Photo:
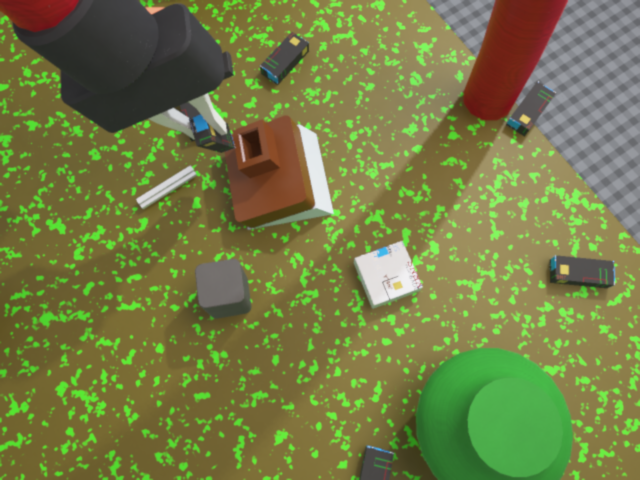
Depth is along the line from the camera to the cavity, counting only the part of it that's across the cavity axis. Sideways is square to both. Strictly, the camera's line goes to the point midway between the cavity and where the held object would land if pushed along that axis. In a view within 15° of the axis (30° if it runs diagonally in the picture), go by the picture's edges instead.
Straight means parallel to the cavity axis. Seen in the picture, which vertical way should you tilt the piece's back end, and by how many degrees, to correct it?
Up, 7.4°
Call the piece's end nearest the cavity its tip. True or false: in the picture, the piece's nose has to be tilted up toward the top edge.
False
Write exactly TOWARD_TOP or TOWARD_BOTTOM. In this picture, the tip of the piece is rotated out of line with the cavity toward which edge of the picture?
TOWARD_TOP
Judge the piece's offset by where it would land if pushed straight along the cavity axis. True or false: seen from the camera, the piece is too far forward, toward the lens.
False
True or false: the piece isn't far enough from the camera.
False
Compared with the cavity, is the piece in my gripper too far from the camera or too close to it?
It's too far from the camera.
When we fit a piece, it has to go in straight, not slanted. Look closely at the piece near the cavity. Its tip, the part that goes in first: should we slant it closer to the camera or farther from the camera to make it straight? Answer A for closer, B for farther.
A
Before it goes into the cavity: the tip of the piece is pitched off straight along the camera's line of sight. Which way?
Away from the lens
